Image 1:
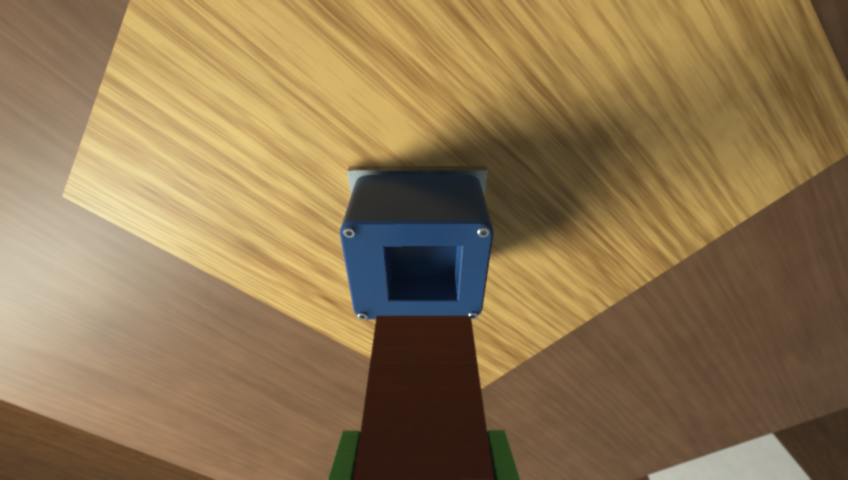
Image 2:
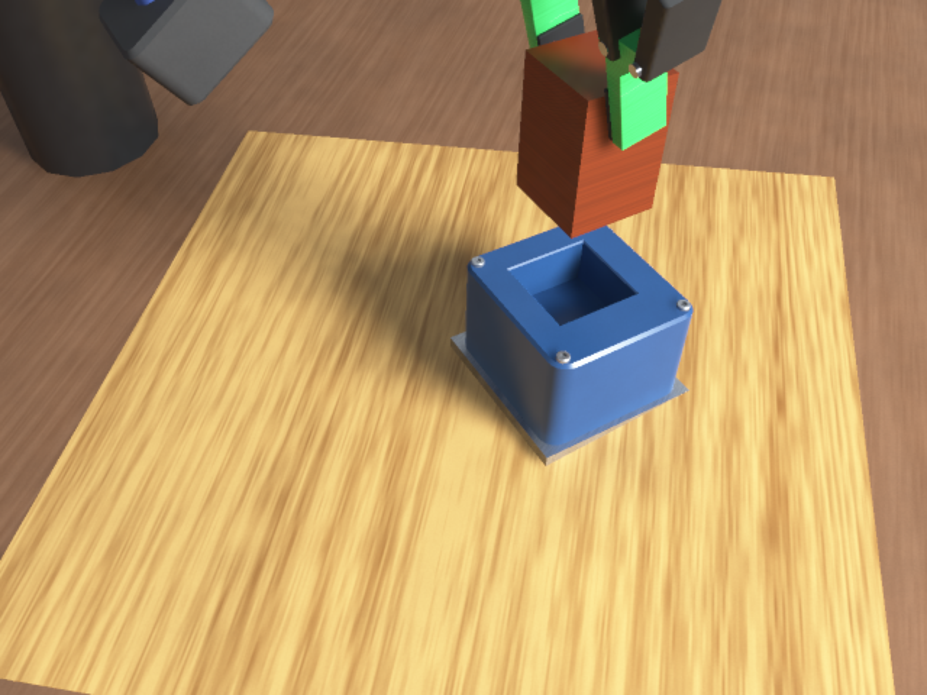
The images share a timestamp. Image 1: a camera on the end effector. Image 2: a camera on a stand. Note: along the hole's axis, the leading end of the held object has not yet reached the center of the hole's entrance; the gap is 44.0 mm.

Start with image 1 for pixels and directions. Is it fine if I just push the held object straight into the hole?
Yes. It's lined up and straight, so push it straight in.
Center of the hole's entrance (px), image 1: (423, 275)
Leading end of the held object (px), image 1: (423, 344)
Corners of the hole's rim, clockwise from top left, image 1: (384, 247), (461, 246), (457, 300), (389, 300)
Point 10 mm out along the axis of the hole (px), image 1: (423, 288)
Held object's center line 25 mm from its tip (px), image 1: (423, 400)
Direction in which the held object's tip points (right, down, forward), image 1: [0.00, -0.60, 0.80]
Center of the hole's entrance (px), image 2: (572, 280)
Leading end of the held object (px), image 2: (583, 196)
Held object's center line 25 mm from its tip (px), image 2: (590, 141)
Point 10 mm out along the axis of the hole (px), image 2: (574, 263)
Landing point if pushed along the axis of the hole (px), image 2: (572, 280)
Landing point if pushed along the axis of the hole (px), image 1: (423, 275)
